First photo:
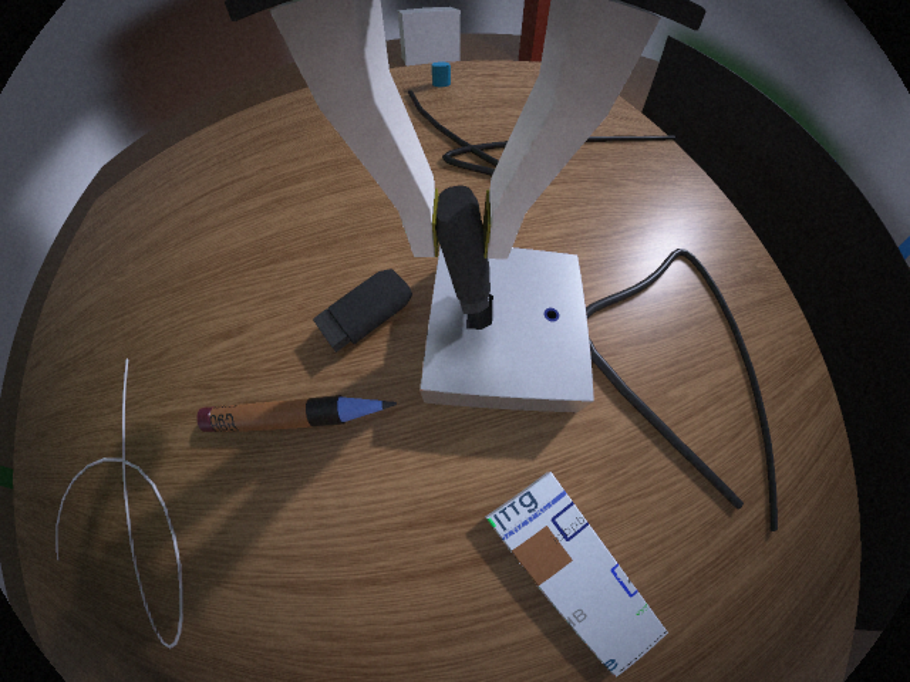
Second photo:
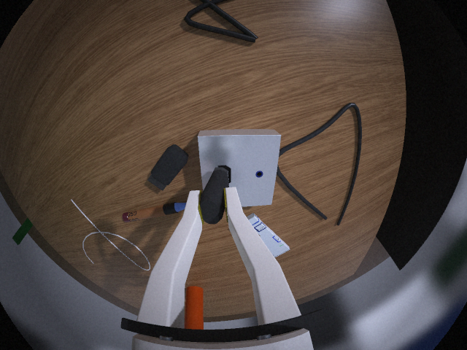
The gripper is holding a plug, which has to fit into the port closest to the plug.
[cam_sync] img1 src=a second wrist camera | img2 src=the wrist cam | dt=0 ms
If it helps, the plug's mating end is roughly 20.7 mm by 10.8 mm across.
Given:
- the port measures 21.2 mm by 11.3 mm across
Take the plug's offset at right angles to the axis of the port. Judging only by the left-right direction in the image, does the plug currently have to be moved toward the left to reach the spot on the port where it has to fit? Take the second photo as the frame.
No
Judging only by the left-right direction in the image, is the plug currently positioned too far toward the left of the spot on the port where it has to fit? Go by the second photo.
Yes
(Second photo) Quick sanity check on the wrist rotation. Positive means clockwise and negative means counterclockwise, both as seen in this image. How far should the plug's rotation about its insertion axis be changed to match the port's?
3°
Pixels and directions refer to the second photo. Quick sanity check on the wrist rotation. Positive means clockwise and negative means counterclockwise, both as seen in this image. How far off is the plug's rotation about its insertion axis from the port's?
-3°
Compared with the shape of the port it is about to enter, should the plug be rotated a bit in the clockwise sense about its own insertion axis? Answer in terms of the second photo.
Yes
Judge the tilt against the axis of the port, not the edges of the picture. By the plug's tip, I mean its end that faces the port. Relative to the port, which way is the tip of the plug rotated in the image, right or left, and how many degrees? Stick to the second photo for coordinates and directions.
Right, 11 degrees
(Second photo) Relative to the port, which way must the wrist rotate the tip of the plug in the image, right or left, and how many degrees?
Left, 11 degrees
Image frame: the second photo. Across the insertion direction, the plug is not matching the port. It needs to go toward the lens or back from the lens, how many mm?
Back from the lens, 2.6 mm.
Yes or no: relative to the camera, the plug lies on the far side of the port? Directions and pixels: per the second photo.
No
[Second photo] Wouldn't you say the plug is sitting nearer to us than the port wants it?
Yes
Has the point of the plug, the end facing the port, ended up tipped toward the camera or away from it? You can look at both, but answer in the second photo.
Away from it
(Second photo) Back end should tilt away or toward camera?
away
